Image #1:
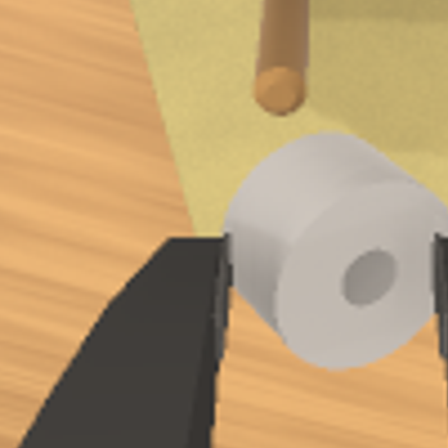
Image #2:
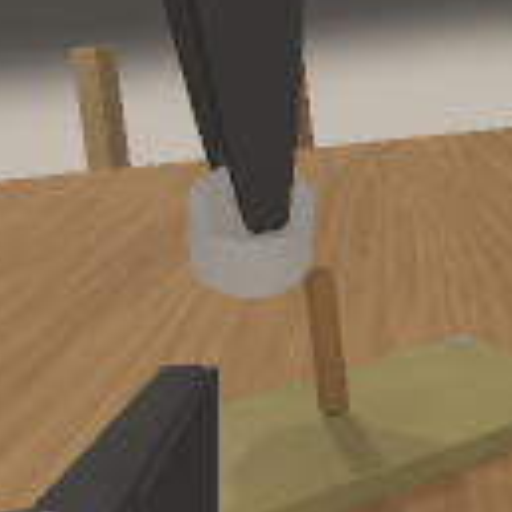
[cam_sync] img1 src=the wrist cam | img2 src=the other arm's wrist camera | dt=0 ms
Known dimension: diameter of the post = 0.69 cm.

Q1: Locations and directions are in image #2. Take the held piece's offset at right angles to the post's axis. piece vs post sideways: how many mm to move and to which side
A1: 14 mm, right
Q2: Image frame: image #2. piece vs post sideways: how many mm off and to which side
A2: 14 mm, left
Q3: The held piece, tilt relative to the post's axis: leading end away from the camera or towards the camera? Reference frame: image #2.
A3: Away
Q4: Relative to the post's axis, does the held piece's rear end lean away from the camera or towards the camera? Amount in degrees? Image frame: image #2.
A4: Towards, 29 degrees
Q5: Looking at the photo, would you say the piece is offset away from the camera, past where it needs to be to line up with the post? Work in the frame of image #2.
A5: No
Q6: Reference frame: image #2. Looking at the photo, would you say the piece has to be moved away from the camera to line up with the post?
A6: Yes
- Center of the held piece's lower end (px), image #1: (309, 222)
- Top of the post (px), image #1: (279, 96)
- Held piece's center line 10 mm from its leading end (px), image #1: (348, 259)
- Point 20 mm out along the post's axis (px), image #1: (274, 175)
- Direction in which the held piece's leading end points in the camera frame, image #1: [-0.48, -0.47, 0.74]
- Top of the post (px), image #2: (318, 268)
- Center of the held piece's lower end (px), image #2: (251, 255)
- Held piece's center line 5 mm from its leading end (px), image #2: (251, 237)
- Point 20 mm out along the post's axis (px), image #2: (307, 178)
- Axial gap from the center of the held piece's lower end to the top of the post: 6 mm
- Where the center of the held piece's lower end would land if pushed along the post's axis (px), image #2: (254, 284)
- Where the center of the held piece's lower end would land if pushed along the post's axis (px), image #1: (310, 198)
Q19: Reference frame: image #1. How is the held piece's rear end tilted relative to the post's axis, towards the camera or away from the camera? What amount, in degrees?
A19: Towards, 3 degrees
